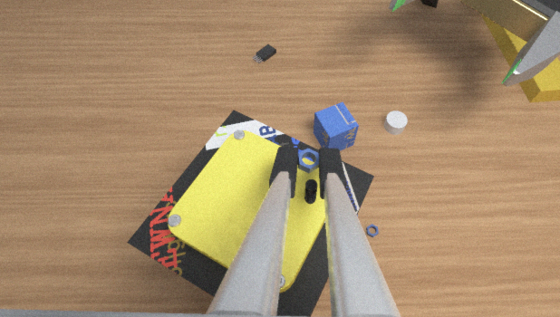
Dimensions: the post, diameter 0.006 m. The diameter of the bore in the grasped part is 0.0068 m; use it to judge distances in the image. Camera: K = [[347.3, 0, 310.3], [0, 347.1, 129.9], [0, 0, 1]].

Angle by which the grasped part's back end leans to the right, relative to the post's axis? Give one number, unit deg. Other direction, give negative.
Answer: +7
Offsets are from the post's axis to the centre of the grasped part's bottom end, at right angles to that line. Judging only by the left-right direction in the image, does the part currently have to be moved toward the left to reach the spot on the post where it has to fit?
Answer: No
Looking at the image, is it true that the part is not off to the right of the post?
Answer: Yes
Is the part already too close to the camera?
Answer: No
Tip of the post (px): (311, 184)
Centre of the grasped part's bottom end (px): (307, 163)
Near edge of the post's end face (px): (311, 190)
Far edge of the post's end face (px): (311, 178)
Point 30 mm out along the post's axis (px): (314, 154)
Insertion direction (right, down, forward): [-0.03, 0.53, 0.84]
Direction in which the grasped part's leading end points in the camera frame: [-0.15, 0.54, 0.83]
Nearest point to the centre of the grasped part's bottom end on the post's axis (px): (311, 182)
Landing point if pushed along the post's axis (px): (307, 166)
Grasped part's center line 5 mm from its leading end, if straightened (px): (307, 158)
